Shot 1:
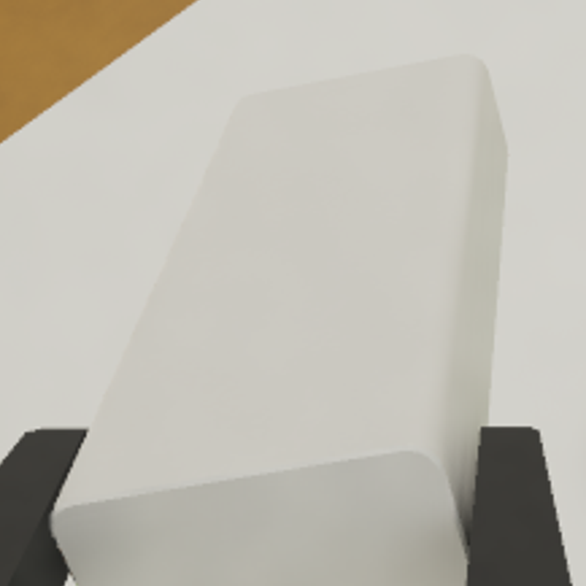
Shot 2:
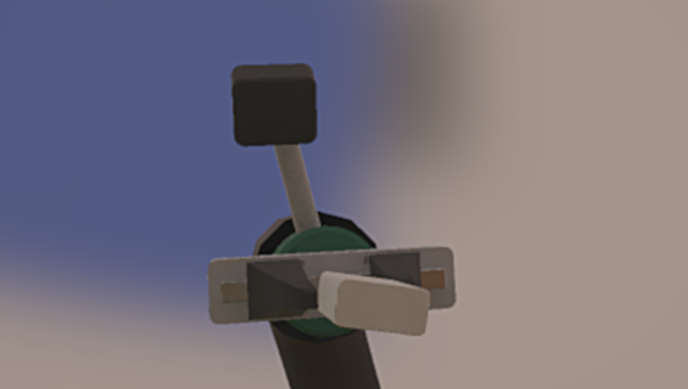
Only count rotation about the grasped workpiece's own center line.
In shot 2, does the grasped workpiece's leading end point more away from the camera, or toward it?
toward
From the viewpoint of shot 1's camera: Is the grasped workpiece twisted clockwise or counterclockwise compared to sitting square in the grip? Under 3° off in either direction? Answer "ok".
counterclockwise
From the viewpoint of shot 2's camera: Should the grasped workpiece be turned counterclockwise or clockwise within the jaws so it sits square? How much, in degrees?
11° counterclockwise
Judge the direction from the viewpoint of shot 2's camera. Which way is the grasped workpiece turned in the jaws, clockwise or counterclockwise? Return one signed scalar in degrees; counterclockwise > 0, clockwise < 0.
-11
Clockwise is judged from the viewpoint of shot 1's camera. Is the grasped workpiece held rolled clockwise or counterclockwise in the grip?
counterclockwise
